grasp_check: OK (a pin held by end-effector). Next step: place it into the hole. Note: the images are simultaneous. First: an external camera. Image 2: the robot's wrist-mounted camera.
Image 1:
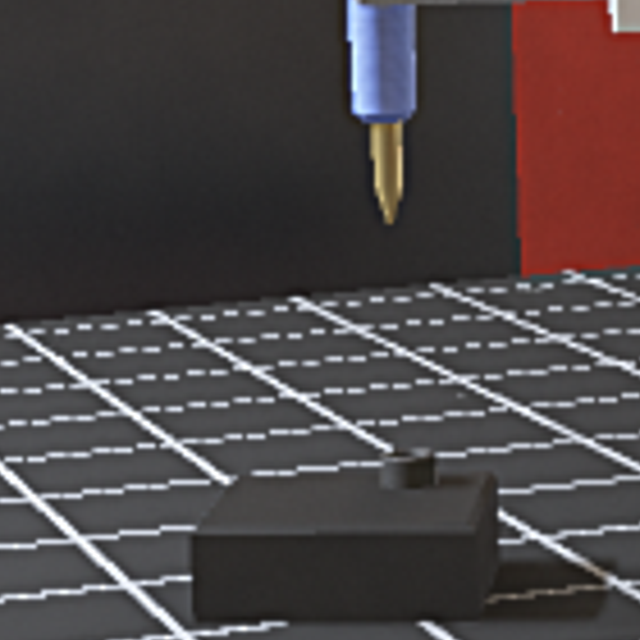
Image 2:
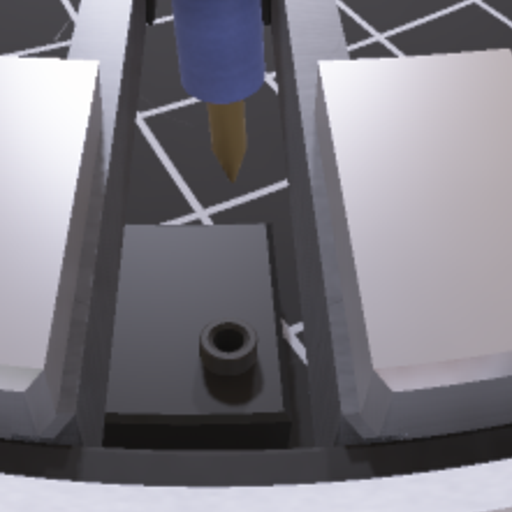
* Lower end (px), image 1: (390, 224)
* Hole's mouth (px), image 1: (408, 453)
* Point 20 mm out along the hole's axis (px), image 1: (404, 350)
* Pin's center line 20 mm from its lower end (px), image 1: (386, 121)
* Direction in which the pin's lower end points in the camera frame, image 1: [0.05, 0.97, 0.22]
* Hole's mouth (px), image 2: (228, 338)
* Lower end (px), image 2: (232, 180)
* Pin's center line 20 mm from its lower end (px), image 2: (224, 88)
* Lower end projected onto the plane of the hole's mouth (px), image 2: (228, 331)
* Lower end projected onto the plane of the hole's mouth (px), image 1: (400, 453)
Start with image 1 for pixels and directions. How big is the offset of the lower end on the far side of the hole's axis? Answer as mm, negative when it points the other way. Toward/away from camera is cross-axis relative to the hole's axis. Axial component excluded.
0.2
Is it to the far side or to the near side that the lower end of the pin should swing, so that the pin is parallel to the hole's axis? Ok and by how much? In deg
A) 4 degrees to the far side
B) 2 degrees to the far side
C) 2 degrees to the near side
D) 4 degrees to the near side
D
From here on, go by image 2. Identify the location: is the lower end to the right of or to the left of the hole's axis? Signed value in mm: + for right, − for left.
-0.1
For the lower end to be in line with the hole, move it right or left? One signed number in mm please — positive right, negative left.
0.1
